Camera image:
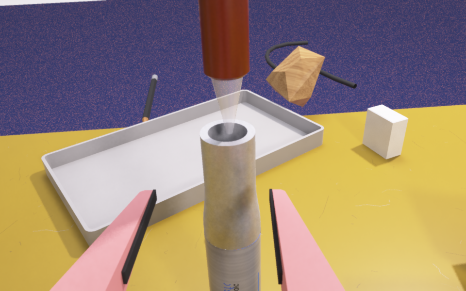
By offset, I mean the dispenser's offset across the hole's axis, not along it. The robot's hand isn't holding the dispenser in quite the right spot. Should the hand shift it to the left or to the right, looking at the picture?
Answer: It should shift it to the left.
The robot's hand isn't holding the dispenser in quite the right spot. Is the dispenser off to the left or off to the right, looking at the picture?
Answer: It's off to the right.
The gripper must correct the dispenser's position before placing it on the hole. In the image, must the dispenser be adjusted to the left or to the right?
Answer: To the left
